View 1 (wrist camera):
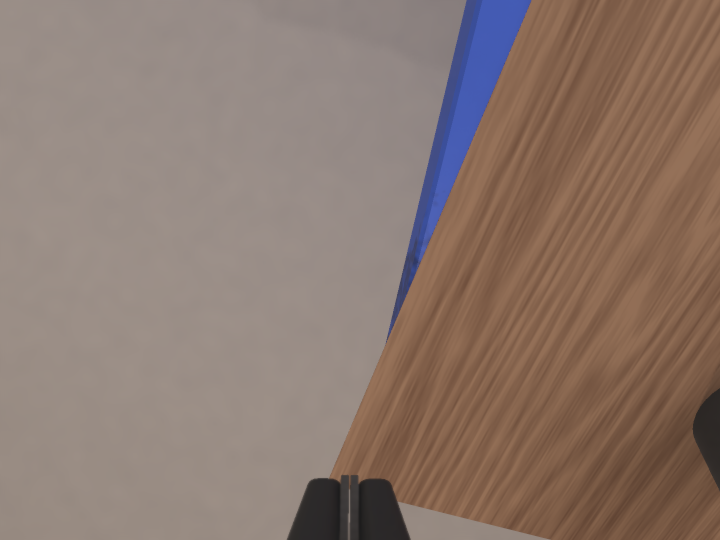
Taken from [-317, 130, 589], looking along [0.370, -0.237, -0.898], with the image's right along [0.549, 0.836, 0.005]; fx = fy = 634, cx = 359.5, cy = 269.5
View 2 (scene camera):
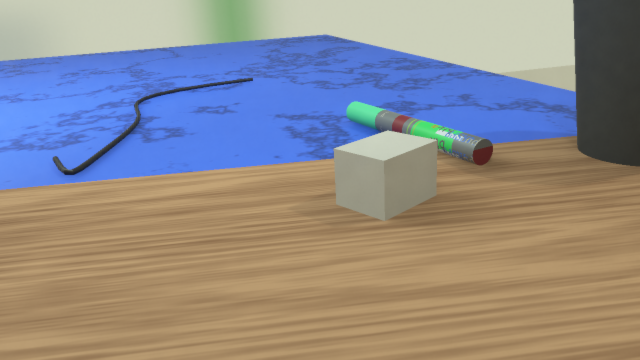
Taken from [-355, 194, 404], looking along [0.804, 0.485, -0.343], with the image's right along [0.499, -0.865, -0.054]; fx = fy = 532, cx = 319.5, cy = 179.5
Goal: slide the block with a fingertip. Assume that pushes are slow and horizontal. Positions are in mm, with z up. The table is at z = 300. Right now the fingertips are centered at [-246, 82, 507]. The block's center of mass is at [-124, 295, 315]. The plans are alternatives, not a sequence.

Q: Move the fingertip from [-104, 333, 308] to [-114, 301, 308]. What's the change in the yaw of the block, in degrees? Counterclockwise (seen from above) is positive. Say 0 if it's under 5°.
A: -22

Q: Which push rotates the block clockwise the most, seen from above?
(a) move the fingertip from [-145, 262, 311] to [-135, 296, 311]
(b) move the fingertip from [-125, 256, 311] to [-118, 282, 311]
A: (a)

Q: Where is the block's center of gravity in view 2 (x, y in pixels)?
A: [386, 172]

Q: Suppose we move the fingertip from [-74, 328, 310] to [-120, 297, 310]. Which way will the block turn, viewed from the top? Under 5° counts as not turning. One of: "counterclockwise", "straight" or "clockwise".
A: clockwise

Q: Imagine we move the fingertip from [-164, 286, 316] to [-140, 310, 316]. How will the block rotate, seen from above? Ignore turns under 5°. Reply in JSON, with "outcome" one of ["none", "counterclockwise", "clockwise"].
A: {"outcome": "clockwise"}

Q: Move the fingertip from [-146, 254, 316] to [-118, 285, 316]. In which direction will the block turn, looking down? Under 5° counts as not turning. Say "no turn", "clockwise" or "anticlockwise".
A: anticlockwise

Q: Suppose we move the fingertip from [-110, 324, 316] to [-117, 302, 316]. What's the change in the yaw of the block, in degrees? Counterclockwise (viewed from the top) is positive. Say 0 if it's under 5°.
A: -19

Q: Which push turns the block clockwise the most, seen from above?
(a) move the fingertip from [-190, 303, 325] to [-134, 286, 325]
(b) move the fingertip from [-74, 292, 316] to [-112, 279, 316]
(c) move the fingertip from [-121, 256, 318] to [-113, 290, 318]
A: (b)
